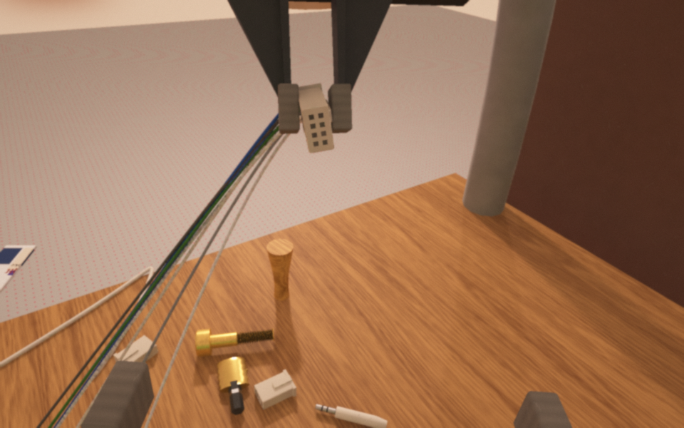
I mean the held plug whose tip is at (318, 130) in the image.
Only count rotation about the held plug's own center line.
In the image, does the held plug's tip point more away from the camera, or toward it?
toward
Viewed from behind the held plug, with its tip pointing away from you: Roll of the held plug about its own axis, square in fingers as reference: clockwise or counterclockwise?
clockwise
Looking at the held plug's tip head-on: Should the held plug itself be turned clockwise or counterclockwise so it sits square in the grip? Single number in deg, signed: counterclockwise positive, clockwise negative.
-10
